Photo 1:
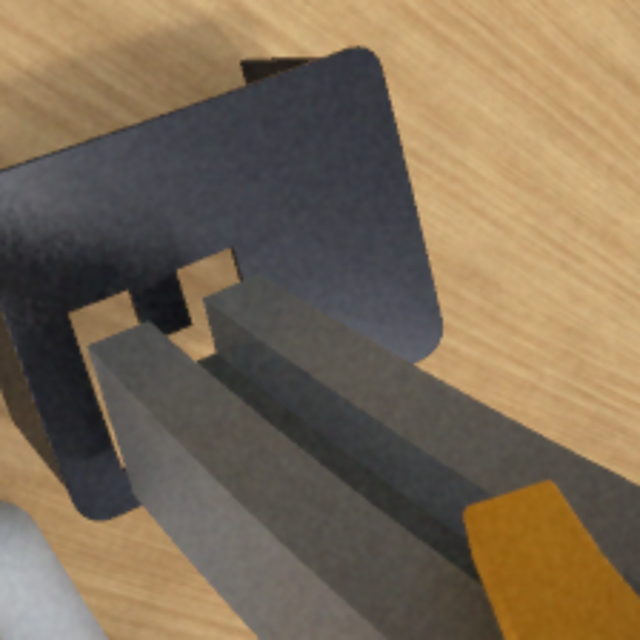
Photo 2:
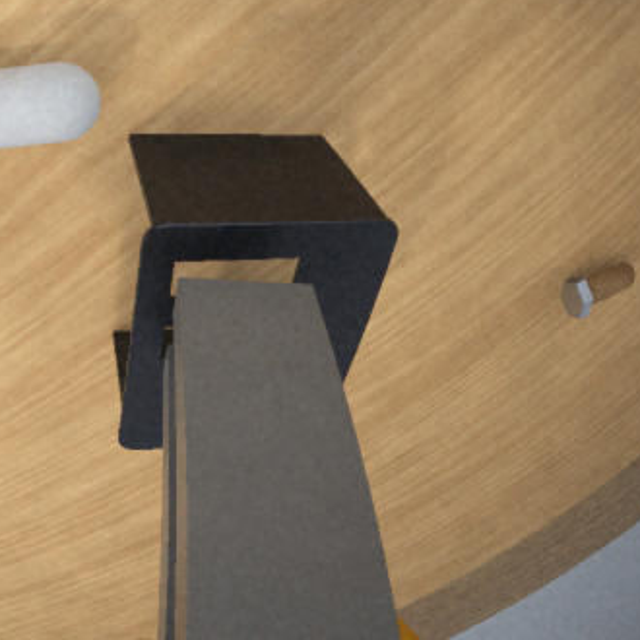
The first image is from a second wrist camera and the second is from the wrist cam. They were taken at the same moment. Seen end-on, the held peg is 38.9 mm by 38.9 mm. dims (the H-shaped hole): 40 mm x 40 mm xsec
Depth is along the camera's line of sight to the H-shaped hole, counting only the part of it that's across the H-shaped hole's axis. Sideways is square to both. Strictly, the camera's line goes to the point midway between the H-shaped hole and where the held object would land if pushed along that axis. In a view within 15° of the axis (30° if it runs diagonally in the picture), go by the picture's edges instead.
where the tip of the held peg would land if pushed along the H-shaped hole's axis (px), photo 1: x=171, y=371
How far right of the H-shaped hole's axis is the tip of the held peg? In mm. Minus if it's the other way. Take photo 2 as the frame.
-0.5
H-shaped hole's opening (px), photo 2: x=229, y=311
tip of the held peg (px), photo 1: x=196, y=387
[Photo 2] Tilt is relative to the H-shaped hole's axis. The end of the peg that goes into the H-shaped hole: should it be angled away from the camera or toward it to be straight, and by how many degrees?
Toward the camera, 4°
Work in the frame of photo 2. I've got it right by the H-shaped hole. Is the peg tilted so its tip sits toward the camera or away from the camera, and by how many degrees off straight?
Tip away from the camera, 4°
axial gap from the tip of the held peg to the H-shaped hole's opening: 12.4 mm
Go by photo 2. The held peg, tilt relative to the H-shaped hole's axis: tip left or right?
right
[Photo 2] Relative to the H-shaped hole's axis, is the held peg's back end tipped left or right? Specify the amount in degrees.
left, 7°
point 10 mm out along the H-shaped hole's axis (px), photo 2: x=236, y=332
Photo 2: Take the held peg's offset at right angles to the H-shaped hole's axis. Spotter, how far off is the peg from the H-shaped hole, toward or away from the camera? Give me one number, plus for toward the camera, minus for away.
+2.8 mm
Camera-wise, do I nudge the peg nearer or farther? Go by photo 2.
farther
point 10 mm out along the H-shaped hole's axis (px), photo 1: x=198, y=373
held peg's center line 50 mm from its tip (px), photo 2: x=251, y=468
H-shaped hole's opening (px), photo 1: x=179, y=360
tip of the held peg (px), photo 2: x=234, y=332
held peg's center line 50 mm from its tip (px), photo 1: x=332, y=504
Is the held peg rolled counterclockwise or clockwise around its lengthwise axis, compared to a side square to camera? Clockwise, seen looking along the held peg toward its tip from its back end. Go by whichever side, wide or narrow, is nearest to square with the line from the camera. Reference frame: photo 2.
clockwise
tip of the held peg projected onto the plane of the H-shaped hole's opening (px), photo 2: x=225, y=305
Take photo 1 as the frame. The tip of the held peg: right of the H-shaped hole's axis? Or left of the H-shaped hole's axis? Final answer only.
left
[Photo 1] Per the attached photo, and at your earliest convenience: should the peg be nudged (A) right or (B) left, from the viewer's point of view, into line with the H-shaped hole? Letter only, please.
A
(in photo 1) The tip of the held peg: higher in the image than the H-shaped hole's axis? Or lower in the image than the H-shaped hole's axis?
lower
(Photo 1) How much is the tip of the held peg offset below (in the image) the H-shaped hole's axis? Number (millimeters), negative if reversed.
2.2
